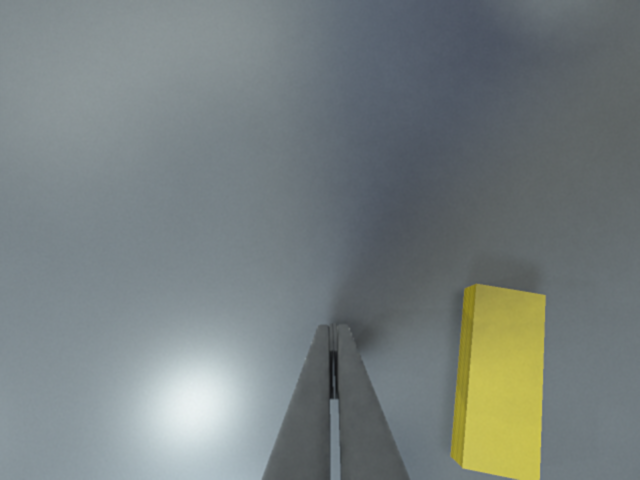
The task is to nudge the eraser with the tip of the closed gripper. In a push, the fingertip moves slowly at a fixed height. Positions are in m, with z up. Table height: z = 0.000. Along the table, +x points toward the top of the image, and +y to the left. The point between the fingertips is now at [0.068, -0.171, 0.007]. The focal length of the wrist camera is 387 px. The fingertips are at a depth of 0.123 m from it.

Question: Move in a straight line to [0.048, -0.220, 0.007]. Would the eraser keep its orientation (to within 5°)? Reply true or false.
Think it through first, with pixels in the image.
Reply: The push goes from [333, 345] to [495, 414].
In the image, it goes mostly right.
The center of mass is at [498, 375].
The push's line passes below the center of mass.
Pushing right, below the center of mass, turns it counterclockwise.
Answer: false
